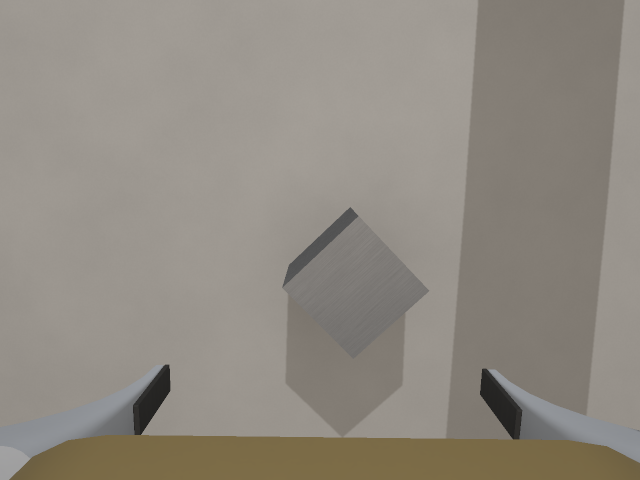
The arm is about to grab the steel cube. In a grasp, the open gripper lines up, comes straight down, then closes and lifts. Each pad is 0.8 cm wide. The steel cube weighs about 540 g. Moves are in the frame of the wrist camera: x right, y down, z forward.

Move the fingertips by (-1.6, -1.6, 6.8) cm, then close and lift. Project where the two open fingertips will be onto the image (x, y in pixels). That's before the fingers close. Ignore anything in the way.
(189, 293) and (389, 296)

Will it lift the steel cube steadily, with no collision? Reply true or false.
false
